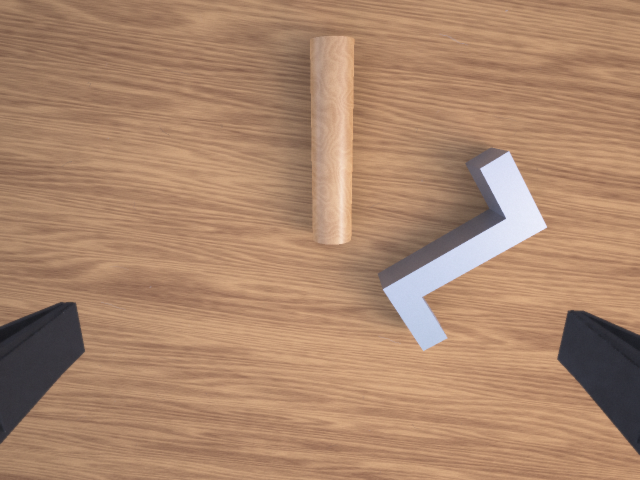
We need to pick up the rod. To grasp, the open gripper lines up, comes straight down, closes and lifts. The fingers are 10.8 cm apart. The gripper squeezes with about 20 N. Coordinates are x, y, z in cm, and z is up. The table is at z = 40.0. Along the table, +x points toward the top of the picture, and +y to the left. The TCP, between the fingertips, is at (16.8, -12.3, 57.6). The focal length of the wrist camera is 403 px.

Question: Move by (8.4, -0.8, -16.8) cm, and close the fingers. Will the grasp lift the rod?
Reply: Yes.

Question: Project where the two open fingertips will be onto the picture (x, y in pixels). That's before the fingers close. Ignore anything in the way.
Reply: (240, 40) and (433, 43)

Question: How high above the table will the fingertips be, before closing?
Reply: 0.8 cm

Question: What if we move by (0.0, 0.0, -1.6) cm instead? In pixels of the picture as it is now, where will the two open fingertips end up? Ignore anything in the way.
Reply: (115, 296) and (527, 303)

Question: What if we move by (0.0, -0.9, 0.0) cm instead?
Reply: (119, 327) and (600, 335)

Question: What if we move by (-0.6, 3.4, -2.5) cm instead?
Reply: (17, 302) and (390, 308)

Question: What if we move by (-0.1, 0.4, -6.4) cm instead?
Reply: (168, 243) and (454, 248)

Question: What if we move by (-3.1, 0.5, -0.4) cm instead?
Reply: (91, 424) and (510, 431)

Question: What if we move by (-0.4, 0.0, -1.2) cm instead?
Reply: (109, 318) and (533, 325)

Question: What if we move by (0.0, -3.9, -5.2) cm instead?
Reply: (277, 250) and (589, 255)
